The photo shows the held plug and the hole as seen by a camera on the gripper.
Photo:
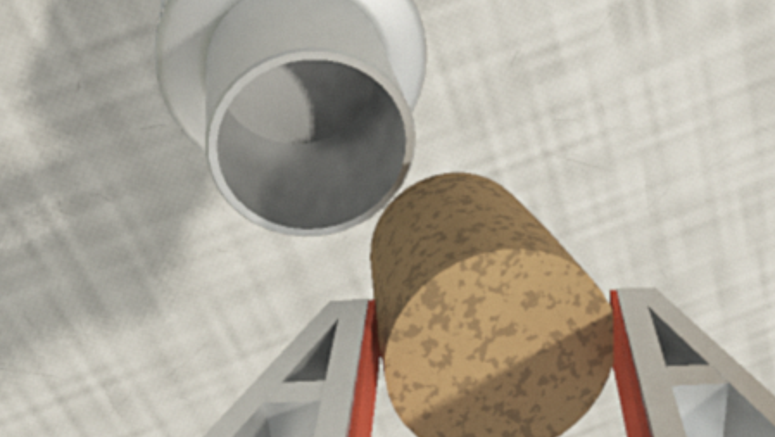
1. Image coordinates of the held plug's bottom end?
(451, 249)

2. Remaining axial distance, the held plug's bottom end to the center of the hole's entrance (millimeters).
10.5 mm

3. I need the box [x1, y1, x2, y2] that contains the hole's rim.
[217, 59, 406, 229]

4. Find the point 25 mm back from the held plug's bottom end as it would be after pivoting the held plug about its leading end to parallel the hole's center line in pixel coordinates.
(497, 360)

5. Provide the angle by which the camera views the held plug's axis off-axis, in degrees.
26.9°

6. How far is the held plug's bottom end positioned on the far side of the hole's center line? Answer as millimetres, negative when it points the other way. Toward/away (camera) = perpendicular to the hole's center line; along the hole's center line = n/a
15.8

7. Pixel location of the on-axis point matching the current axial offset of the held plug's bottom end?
(321, 182)

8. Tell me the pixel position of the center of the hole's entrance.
(313, 147)

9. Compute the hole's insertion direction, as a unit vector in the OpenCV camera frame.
[-0.24, -0.45, 0.86]

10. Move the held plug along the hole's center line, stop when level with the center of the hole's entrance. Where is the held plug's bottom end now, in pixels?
(436, 212)

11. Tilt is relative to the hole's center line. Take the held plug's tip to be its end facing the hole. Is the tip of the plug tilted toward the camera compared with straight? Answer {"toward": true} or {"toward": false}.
{"toward": false}

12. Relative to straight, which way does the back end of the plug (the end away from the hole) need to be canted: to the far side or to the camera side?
Far side
